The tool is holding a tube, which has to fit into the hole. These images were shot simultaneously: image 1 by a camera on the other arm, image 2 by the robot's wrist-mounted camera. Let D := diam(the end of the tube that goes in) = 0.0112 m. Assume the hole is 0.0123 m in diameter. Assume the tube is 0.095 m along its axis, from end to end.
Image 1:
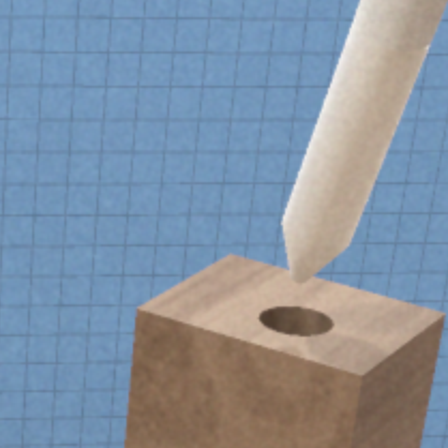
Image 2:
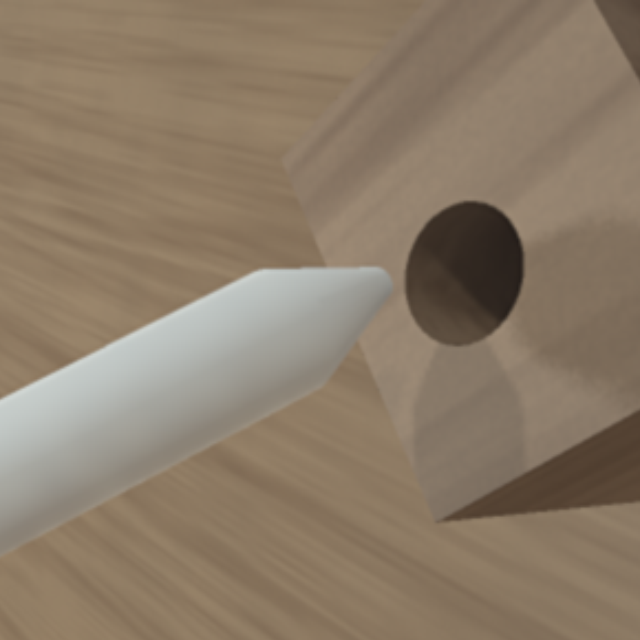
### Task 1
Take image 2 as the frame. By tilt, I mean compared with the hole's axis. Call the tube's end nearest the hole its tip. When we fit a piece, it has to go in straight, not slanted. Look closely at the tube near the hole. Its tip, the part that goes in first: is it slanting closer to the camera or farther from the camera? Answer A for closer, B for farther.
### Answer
A

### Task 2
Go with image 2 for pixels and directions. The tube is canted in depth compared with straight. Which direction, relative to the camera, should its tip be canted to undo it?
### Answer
Away from the camera

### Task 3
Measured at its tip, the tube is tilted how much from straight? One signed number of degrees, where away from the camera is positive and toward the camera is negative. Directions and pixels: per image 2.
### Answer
-2°

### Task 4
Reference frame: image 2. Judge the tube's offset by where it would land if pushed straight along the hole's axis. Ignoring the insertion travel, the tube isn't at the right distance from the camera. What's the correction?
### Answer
Bring it closer to the camera.

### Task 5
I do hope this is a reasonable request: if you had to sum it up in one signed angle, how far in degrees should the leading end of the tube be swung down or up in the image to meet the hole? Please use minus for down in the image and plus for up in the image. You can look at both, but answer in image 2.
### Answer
-22°

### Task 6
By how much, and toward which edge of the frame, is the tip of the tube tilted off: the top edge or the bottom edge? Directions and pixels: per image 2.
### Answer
22° toward the top edge

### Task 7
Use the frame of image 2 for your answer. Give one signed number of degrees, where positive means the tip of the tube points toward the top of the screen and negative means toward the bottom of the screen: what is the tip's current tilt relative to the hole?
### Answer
22
